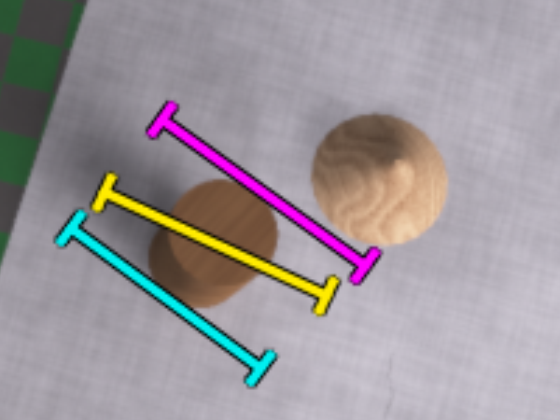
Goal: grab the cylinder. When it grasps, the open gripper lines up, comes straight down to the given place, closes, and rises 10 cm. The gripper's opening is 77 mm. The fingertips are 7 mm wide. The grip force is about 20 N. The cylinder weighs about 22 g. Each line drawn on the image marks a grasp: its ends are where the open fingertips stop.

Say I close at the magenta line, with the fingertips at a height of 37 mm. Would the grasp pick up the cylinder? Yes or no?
No
